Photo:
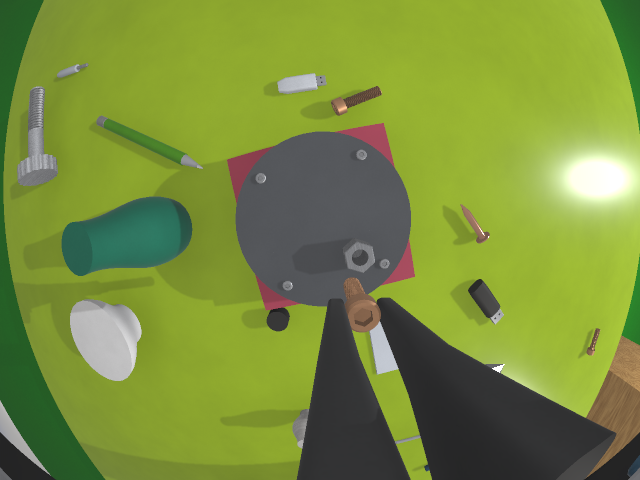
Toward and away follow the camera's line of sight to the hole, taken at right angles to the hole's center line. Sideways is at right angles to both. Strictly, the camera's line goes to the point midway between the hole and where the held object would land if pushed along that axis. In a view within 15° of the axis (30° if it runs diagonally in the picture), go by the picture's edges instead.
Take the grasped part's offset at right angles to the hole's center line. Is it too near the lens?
No
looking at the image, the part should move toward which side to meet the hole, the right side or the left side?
the right side
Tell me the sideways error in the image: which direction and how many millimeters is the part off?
Left, 9.6 mm
